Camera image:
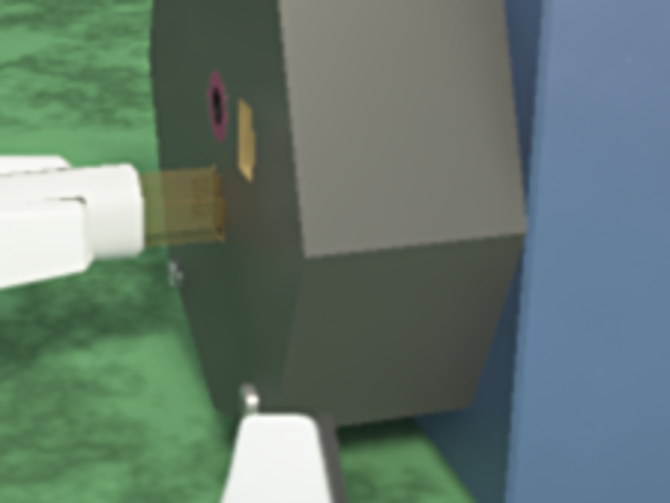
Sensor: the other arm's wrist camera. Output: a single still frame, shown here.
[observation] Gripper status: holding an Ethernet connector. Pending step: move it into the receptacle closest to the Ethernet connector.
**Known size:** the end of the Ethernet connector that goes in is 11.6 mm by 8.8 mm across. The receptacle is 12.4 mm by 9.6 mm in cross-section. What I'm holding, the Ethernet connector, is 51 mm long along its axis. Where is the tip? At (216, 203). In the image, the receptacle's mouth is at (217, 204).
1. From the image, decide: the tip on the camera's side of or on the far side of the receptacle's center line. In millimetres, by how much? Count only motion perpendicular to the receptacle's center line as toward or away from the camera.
Hard to tell from this view: somewhere between 8 mm to the camera's side and 3 mm to the far side. I'd look again from closer, or from another side.

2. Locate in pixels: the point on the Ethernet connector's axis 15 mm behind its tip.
(135, 210)

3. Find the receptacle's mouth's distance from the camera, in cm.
26.8 cm

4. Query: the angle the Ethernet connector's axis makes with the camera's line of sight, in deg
76.6

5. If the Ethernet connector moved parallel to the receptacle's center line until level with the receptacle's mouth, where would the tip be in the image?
(217, 203)

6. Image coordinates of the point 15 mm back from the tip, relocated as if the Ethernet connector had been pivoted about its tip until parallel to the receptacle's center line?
(135, 211)
